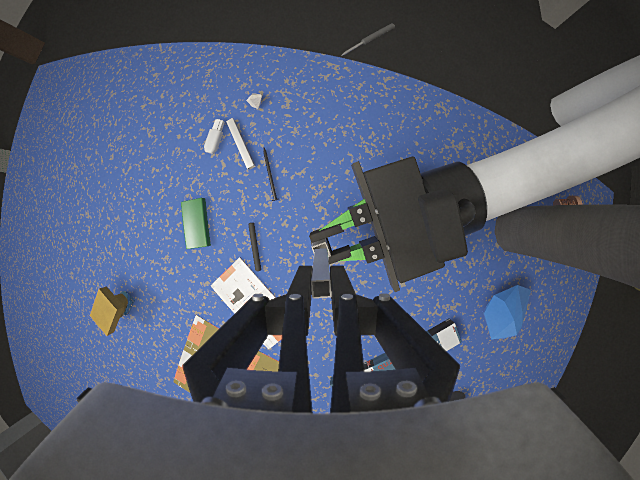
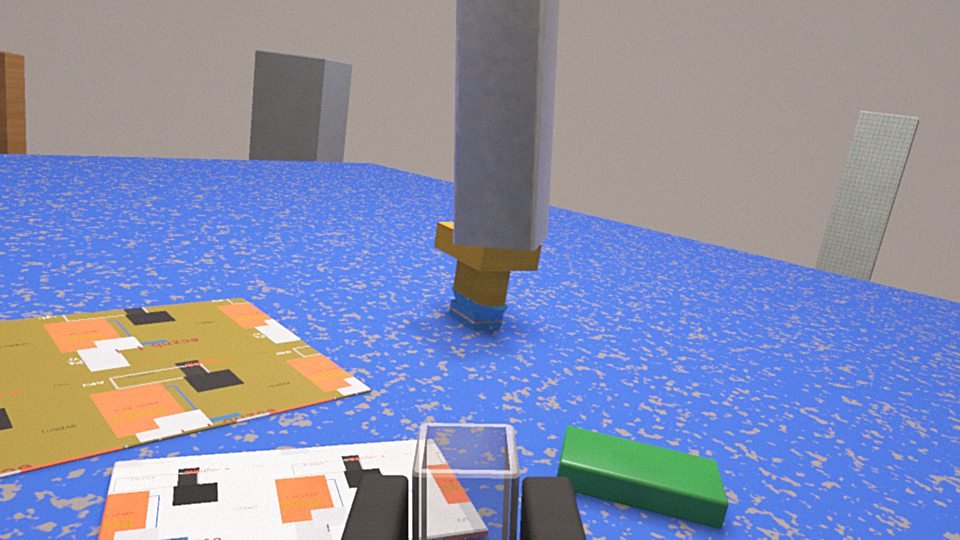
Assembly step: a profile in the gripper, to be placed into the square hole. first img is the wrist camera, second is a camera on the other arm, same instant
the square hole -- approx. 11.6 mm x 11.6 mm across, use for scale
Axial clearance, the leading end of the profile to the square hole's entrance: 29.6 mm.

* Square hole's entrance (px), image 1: (321,251)
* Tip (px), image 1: (321,254)
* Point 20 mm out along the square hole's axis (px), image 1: (321,257)
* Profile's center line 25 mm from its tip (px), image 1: (321,263)
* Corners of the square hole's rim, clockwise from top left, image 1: (312,247), (325,243), (329,255), (317,259)
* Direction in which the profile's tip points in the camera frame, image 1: [0.00, -0.20, 0.98]
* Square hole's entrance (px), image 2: (466,446)
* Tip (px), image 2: (502,239)
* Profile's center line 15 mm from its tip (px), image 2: (506,115)
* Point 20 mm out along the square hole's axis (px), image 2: (469,308)
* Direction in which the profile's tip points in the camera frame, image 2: [-0.02, 0.97, 0.25]
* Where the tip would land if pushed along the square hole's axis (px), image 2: (495,452)
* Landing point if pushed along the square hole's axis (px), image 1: (321,246)
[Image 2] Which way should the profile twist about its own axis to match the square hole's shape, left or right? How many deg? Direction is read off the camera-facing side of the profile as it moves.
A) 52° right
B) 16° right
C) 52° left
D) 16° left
B
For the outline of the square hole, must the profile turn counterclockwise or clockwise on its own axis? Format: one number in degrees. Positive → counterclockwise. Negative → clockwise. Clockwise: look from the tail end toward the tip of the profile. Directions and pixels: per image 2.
16
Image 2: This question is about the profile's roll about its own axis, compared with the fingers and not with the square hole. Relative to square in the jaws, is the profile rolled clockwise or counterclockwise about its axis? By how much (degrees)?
4° counterclockwise
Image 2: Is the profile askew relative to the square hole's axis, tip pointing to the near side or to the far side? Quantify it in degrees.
0°
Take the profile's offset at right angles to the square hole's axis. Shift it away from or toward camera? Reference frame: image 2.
Away
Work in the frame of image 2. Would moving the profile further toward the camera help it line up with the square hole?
No
